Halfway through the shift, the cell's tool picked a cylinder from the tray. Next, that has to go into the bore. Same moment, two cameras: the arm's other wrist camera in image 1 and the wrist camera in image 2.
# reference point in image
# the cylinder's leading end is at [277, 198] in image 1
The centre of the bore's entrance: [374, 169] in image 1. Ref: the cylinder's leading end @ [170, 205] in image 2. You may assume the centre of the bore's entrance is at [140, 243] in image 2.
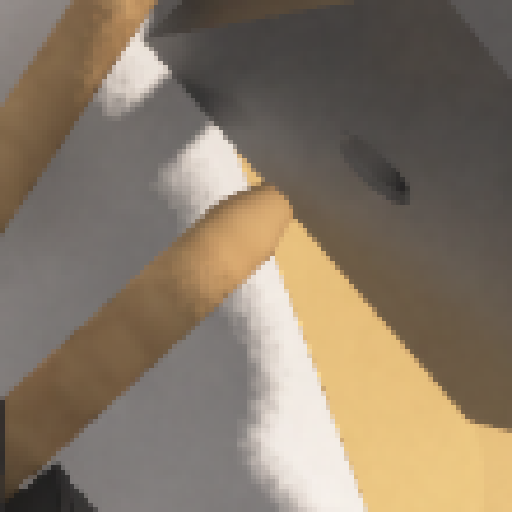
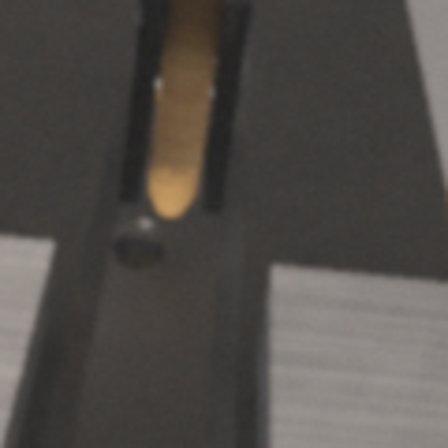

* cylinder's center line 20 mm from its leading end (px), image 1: [55, 402]
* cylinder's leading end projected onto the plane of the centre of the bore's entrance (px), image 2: [168, 237]
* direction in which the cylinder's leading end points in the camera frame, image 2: [-0.16, 0.74, 0.65]
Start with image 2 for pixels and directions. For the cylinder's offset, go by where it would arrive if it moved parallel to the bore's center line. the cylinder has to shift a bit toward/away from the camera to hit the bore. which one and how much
toward, 0.9 mm
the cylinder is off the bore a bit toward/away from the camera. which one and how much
away, 0.9 mm
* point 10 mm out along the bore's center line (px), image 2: [141, 189]
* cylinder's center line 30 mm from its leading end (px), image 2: [196, 7]
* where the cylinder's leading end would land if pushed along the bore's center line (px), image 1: [338, 135]
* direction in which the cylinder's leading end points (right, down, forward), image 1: [0.73, -0.68, 0.10]
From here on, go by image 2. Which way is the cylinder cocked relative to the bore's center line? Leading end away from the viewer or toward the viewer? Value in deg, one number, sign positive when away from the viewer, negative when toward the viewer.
-2
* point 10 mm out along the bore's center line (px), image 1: [272, 275]
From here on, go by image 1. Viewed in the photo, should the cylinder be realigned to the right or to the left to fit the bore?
Right
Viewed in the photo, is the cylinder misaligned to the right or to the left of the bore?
Left
